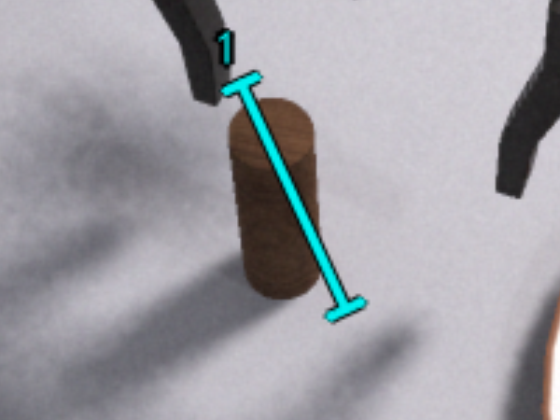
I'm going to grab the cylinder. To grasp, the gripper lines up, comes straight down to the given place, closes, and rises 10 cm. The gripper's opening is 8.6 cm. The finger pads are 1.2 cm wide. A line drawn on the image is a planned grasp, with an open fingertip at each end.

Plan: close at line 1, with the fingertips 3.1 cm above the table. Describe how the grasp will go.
It's held firmly, and lifts cleanly.
